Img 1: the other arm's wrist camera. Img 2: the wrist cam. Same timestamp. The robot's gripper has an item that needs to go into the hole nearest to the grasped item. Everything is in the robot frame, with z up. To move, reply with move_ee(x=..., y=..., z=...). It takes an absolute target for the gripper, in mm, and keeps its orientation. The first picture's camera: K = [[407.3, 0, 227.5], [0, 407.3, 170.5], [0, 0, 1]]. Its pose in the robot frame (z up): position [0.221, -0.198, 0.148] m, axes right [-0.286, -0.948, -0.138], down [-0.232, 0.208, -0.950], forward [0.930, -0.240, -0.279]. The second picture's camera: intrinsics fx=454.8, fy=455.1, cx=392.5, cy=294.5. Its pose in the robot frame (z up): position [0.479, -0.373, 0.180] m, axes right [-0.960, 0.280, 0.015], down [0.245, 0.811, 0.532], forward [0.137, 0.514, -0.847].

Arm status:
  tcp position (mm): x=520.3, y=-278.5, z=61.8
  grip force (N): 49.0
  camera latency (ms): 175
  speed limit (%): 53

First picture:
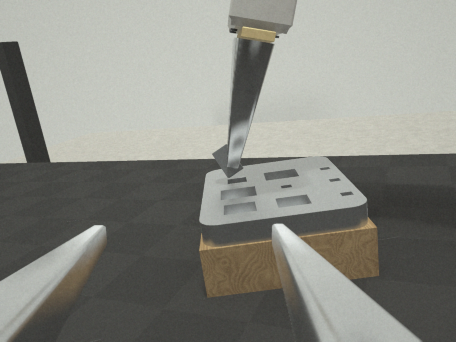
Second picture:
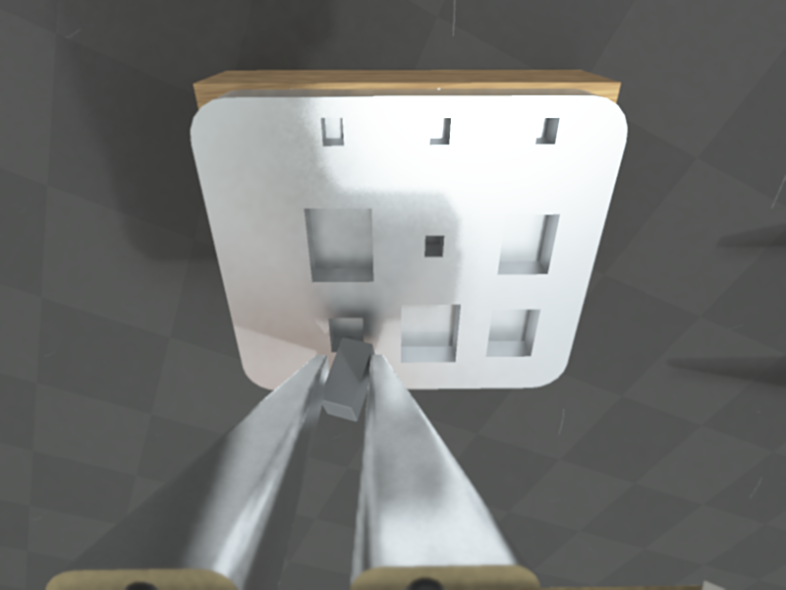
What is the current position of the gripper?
x=520.3, y=-278.5, z=61.8

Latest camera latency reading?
175 ms
